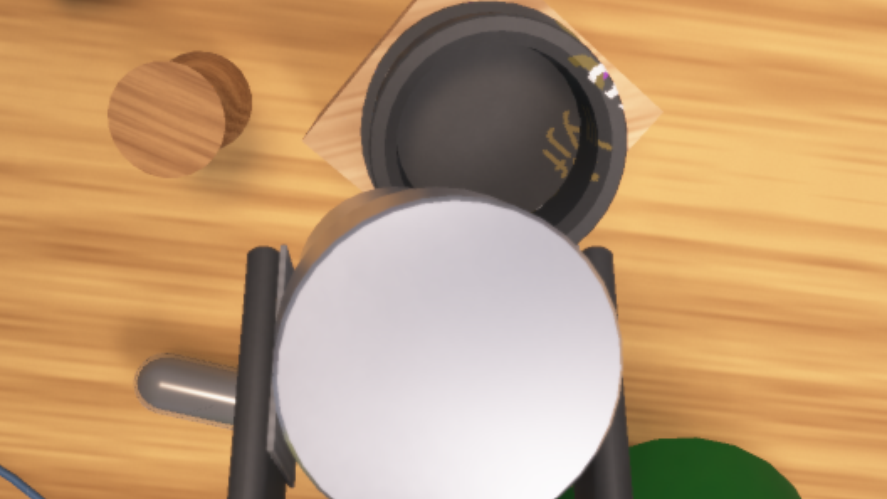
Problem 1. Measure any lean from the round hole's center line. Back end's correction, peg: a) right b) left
b
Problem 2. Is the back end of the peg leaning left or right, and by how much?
Right, 6.4°
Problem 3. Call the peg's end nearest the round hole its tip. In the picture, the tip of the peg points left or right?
left
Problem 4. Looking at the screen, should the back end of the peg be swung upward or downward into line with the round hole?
downward
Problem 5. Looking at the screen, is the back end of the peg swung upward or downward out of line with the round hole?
upward
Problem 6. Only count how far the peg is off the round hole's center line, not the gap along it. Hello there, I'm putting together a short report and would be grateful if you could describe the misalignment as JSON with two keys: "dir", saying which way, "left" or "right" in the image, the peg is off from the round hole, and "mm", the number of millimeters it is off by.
{"dir": "left", "mm": 18.2}
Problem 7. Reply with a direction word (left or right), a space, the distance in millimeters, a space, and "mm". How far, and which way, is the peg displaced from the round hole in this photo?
left 18.2 mm
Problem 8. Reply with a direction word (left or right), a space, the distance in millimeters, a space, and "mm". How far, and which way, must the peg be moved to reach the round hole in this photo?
right 18.2 mm
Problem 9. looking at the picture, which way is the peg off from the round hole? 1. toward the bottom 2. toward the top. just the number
1
